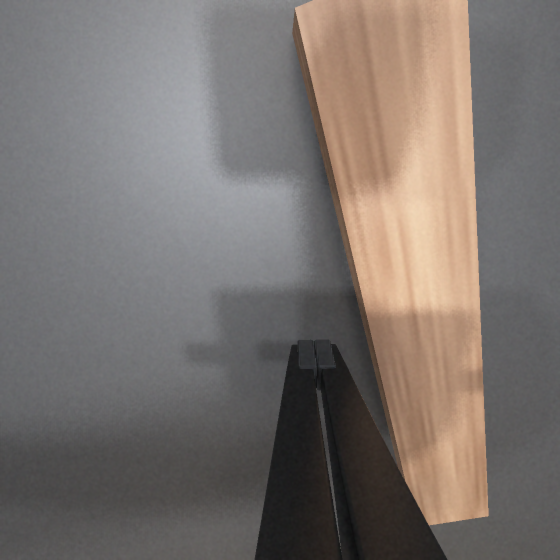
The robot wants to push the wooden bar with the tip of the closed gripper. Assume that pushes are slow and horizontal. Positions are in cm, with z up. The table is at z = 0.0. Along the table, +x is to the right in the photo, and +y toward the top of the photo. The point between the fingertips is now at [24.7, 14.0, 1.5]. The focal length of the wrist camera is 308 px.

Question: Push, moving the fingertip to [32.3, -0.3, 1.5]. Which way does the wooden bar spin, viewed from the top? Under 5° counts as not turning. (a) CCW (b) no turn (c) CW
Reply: b

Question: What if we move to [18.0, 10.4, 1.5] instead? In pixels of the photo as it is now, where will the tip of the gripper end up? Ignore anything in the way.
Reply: [151, 418]
